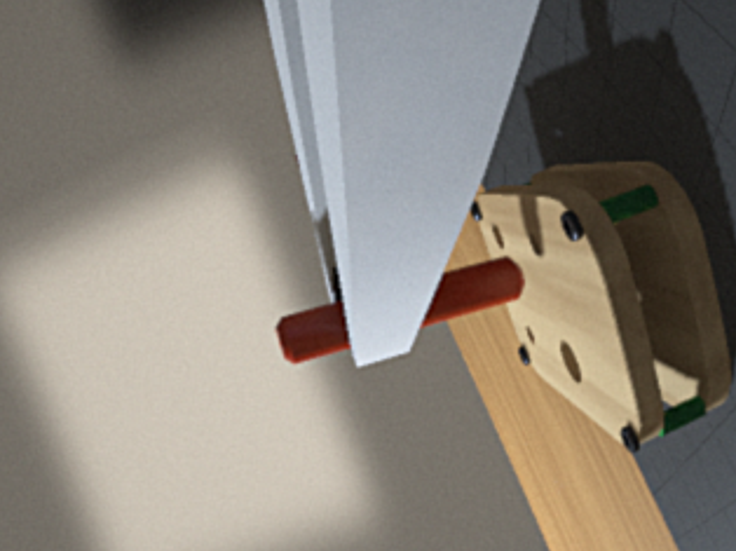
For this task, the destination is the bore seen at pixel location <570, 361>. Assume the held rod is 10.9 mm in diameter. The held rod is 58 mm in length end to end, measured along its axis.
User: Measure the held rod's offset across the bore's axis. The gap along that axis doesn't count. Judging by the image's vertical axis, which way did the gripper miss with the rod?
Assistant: Up

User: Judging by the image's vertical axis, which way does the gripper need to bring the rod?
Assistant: Down

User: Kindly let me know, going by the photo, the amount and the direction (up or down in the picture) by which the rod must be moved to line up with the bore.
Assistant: Down, 24.0 mm

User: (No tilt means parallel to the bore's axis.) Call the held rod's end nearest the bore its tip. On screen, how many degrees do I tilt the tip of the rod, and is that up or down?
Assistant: 5°, up

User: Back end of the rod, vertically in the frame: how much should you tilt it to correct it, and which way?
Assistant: 5°, down

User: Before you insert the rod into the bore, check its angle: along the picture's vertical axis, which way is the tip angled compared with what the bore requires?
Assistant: Down

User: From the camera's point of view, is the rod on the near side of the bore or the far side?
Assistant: The near side.

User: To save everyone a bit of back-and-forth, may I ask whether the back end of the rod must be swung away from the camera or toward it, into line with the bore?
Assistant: Away

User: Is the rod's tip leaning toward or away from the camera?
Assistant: It's leaning away from the camera.
